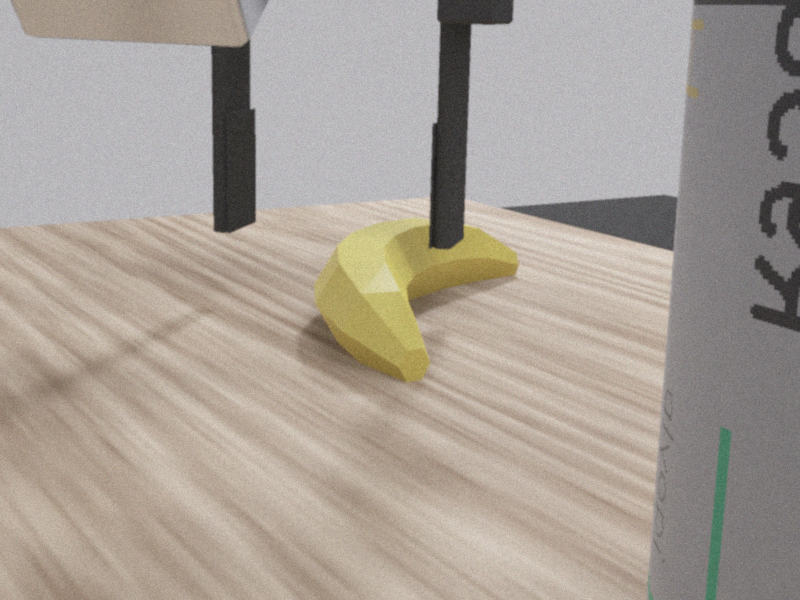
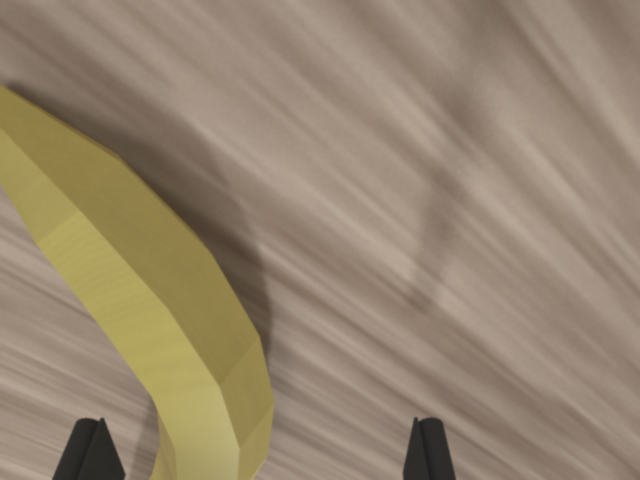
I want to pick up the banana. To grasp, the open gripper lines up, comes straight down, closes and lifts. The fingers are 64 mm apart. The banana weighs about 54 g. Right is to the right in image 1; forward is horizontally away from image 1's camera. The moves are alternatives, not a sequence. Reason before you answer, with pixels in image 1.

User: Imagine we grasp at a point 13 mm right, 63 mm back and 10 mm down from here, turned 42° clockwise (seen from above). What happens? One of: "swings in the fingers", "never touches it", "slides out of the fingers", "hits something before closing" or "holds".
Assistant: Open fingertips: (315, 292) and (440, 346)
Their height above the table: 12 mm
Way in: a finger hits the banana at (337, 249).
Answer: hits something before closing

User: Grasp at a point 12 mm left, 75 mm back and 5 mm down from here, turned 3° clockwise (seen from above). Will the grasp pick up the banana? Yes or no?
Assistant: Open fingertips: (163, 295) and (393, 320)
Their height above the table: 18 mm
Way in: clear.
Between the pads: nothing. They close 5 mm short of it.
Answer: No
